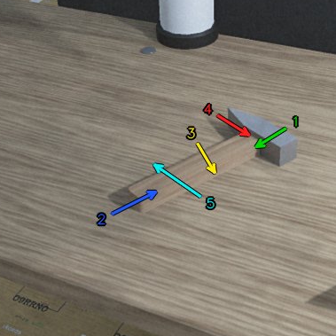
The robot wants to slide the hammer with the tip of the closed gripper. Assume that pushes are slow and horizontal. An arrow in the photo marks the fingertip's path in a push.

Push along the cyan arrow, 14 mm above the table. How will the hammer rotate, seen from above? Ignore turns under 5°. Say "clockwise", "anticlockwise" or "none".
clockwise
